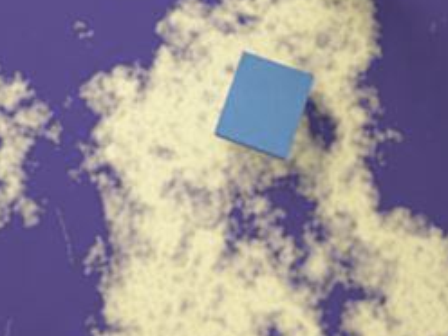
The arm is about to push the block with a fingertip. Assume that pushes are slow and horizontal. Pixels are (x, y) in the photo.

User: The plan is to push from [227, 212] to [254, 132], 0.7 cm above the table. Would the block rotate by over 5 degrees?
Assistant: No
